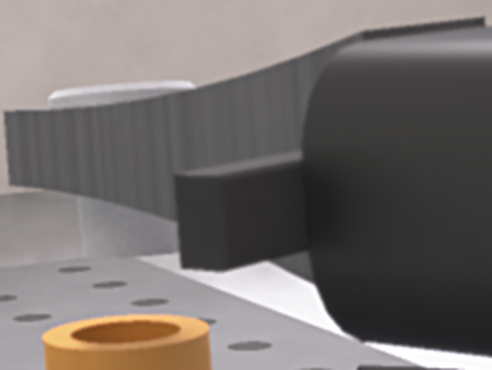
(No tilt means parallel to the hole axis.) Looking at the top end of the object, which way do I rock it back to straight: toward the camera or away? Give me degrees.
Toward the camera, 7°

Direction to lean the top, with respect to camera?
Toward the camera.

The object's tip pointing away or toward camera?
toward

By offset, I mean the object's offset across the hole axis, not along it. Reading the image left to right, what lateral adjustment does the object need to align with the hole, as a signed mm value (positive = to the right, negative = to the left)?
-2.2 mm
